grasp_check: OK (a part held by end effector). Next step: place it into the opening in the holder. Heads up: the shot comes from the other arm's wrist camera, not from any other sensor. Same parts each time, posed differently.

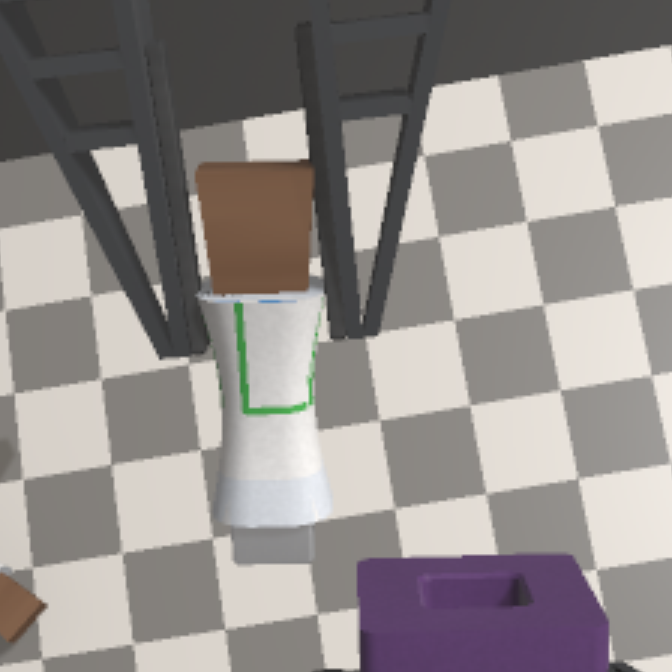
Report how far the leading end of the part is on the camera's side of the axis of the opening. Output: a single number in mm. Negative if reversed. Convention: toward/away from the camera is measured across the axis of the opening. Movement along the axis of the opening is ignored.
-15.2
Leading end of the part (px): (275, 547)
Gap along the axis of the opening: 0.9 mm

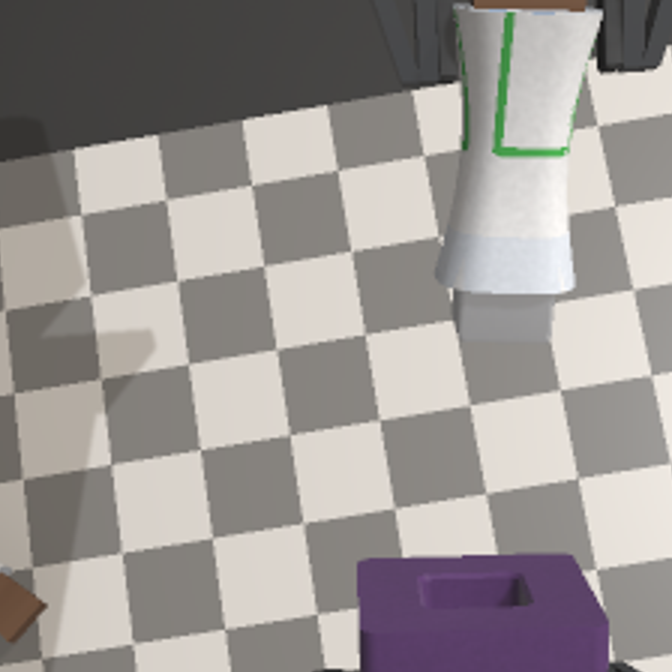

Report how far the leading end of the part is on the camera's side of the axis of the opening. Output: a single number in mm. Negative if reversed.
-1.8
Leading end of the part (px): (499, 330)
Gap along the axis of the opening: 28.0 mm

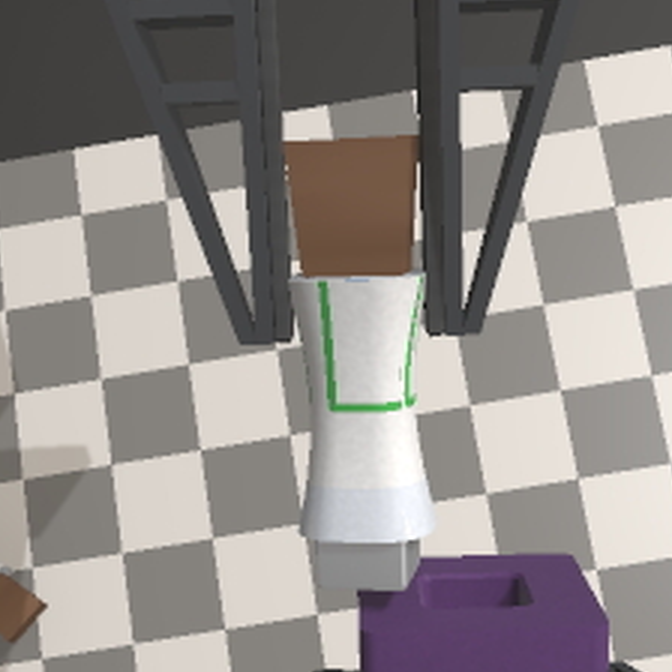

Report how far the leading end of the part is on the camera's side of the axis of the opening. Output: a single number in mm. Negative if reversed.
3.3
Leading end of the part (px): (370, 576)
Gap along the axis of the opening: 2.7 mm

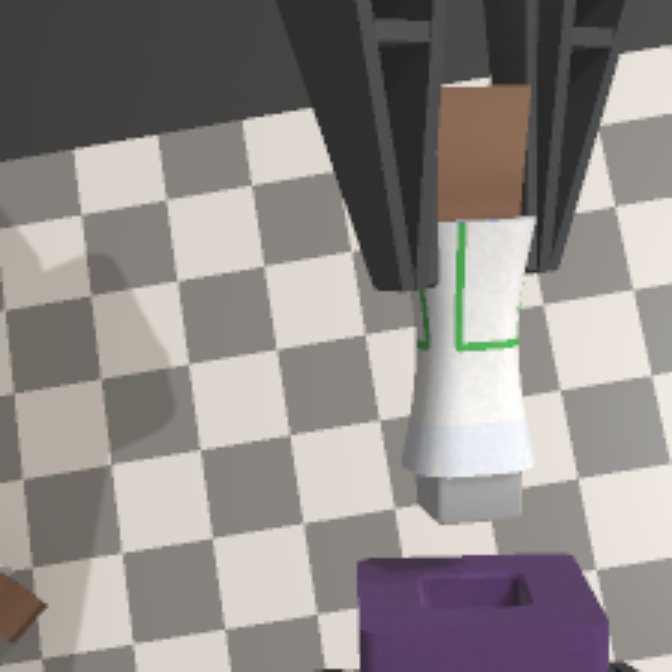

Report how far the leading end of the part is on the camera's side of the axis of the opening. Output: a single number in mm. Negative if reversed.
-5.2
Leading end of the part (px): (468, 511)
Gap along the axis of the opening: 7.4 mm

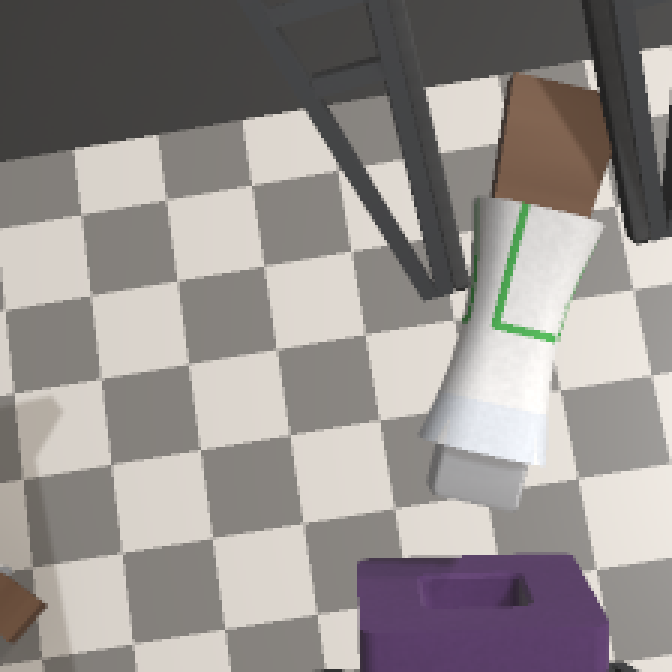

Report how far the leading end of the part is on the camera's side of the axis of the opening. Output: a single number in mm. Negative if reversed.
-5.2
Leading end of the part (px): (470, 498)
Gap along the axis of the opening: 8.8 mm

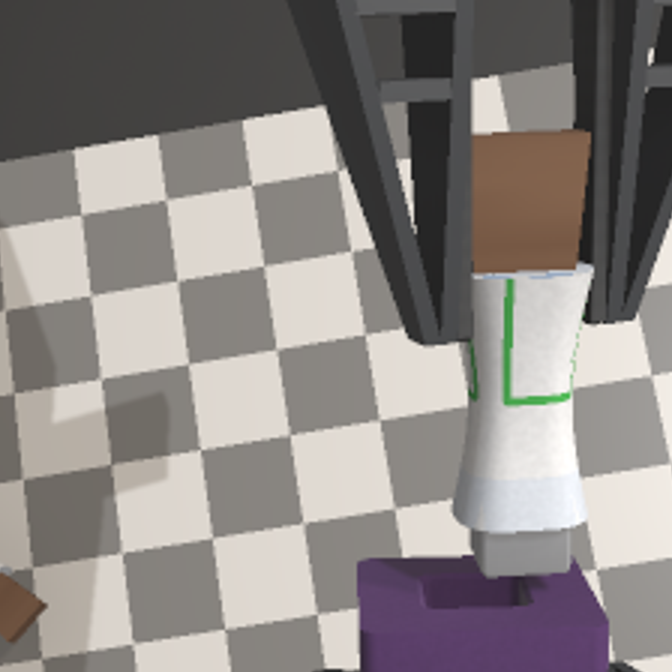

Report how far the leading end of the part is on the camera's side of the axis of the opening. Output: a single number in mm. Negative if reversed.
-2.3
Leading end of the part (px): (518, 559)
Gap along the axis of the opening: 2.7 mm

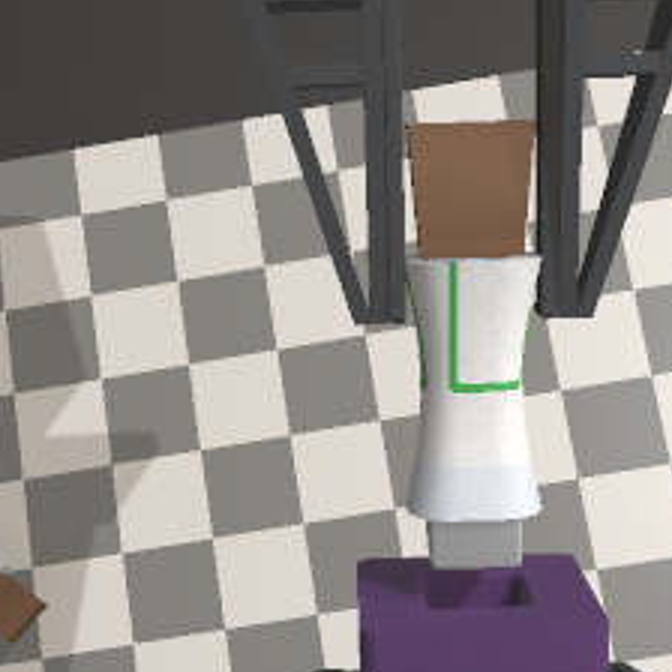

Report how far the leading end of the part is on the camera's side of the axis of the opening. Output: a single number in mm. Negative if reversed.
0.0
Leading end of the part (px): (473, 555)
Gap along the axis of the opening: 3.9 mm

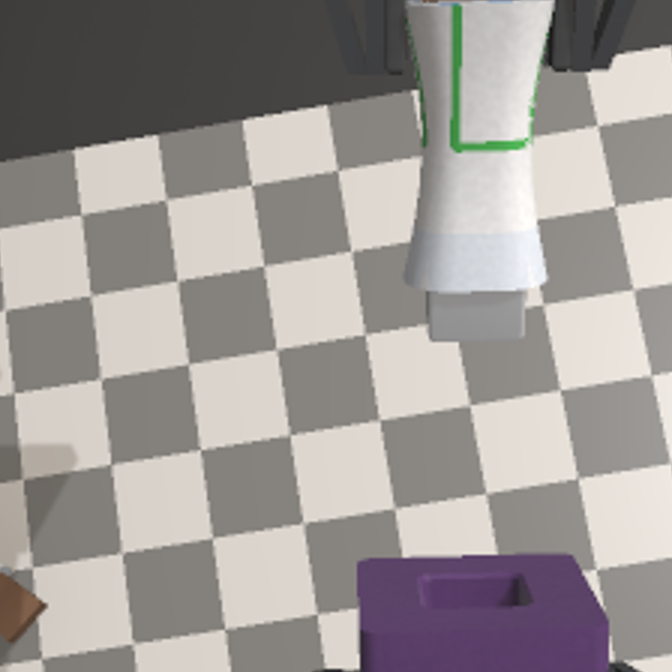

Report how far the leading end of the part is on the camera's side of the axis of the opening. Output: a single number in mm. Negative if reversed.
1.7
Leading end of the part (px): (474, 328)
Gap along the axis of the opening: 28.6 mm
